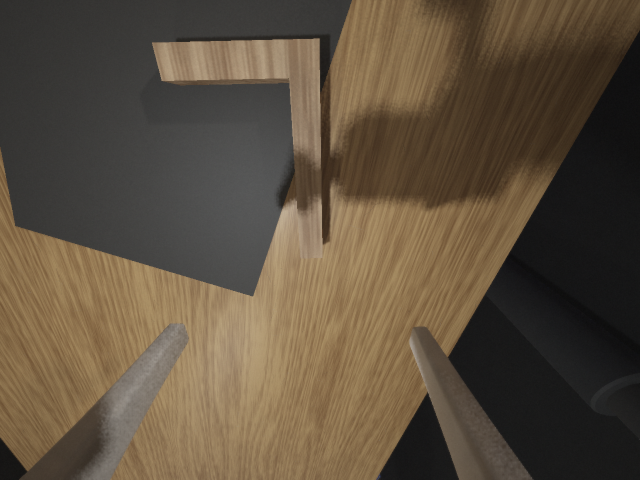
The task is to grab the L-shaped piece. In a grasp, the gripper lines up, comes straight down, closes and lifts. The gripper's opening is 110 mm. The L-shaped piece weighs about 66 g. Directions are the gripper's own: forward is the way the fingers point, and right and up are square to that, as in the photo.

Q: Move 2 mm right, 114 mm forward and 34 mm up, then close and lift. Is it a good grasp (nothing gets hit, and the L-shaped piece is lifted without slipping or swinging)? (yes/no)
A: yes

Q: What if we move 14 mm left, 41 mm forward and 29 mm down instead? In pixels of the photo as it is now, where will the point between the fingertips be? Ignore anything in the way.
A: [285, 317]
